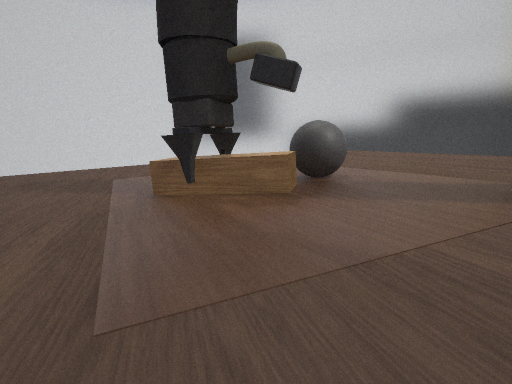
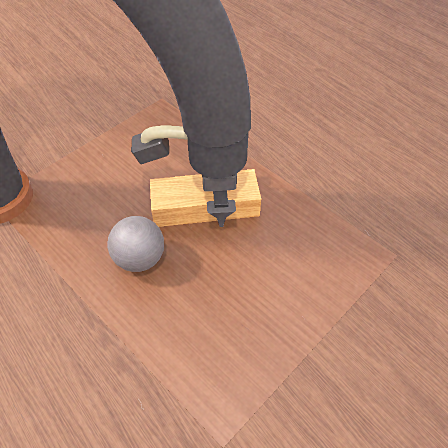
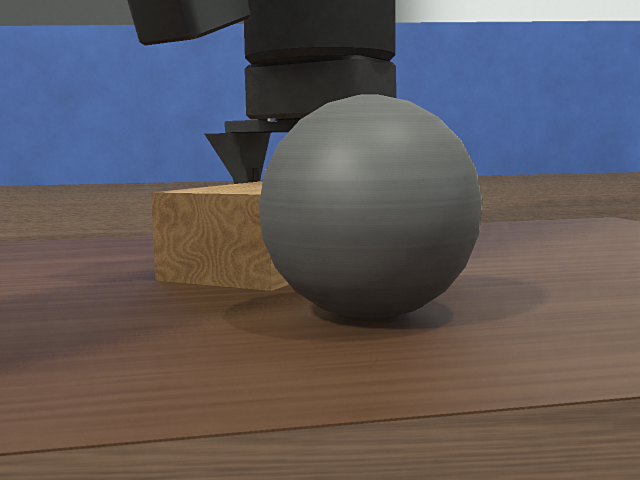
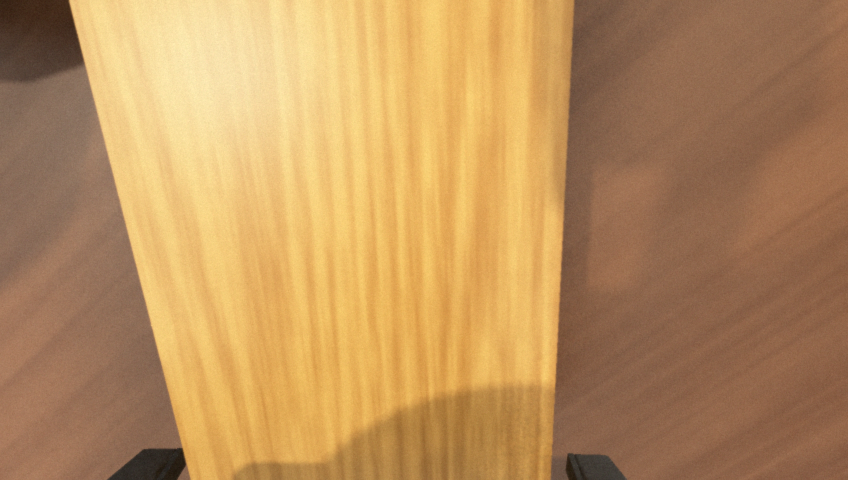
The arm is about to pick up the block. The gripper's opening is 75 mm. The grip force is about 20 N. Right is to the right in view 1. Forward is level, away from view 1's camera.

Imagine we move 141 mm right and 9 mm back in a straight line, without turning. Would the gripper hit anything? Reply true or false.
true
